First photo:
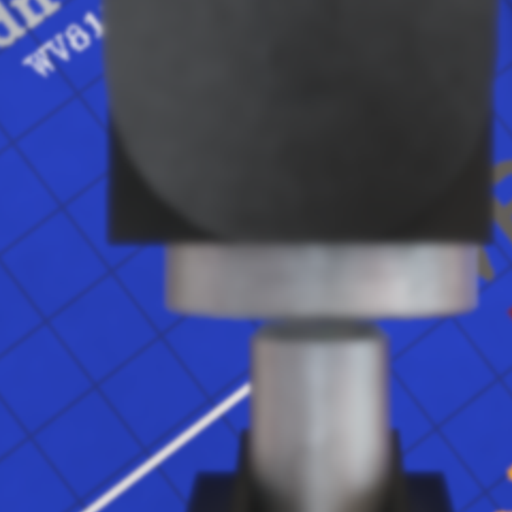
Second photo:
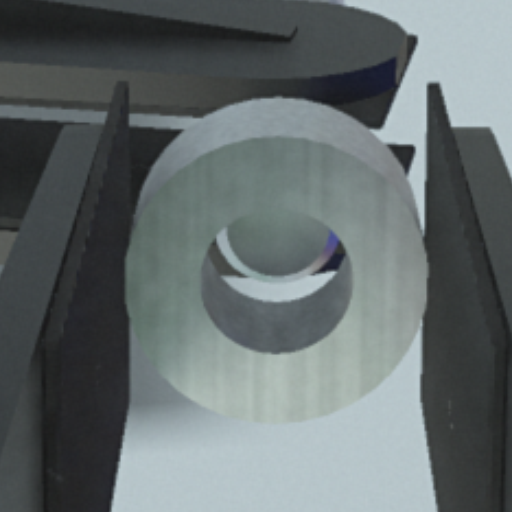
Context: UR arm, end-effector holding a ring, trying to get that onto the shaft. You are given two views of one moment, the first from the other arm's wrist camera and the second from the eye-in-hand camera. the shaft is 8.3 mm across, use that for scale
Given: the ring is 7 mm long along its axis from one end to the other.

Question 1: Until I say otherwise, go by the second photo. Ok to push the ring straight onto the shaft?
Yes. It's lined up and straight, so push it straight on.
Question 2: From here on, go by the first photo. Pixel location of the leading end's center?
(321, 310)
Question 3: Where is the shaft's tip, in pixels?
(319, 323)
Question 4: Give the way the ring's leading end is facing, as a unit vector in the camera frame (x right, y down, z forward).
[0.00, 1.00, -0.04]
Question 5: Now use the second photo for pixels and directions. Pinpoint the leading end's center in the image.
(277, 233)
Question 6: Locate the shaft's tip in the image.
(277, 227)
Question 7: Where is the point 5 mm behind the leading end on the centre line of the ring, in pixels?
(276, 265)
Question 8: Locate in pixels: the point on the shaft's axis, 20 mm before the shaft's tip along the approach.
(276, 371)
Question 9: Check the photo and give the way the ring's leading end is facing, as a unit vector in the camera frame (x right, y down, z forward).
[-0.03, -0.16, 0.99]
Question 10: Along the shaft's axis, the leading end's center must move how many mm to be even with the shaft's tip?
0.8 mm
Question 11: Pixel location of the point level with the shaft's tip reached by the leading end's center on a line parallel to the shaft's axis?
(277, 228)
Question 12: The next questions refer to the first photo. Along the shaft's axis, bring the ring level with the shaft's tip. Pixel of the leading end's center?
(321, 323)
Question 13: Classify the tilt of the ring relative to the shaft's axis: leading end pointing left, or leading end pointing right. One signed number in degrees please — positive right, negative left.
0
